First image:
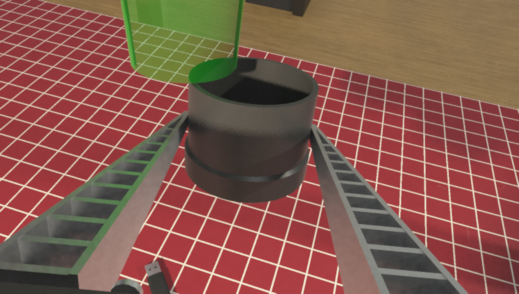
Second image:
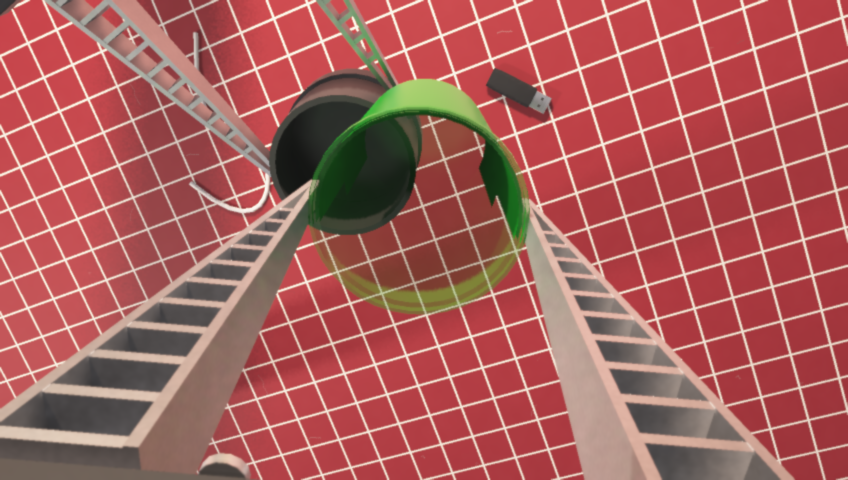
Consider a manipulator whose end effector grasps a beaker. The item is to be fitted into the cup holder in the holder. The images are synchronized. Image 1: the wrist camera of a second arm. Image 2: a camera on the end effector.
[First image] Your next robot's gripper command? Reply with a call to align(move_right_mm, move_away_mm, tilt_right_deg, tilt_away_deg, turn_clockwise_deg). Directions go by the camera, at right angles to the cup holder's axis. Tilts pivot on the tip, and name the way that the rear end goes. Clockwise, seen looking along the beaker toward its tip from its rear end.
align(30.1, -12.1, 1, 2, 0)

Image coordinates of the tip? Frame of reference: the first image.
(184, 61)

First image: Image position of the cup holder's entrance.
(254, 78)

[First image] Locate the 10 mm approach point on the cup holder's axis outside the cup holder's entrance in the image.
(256, 55)

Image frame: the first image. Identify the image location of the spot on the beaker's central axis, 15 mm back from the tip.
(184, 27)

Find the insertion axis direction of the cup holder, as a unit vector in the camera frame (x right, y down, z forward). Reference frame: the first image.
[-0.10, 0.85, 0.52]

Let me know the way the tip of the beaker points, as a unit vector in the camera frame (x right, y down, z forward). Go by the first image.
[-0.09, 0.83, 0.55]

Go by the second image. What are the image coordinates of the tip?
(424, 142)

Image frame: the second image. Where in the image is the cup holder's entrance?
(342, 168)

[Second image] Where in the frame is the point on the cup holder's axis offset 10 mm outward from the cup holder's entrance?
(338, 177)

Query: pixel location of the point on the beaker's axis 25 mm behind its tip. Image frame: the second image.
(423, 161)

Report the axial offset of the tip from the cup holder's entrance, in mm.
0.9

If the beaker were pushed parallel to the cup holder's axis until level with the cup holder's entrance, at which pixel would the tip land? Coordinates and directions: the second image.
(424, 141)

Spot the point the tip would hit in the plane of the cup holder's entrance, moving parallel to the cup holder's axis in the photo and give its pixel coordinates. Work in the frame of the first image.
(184, 63)

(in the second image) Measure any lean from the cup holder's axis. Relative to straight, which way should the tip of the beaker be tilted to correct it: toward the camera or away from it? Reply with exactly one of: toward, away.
toward

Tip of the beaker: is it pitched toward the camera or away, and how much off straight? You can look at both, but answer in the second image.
Away, 2°
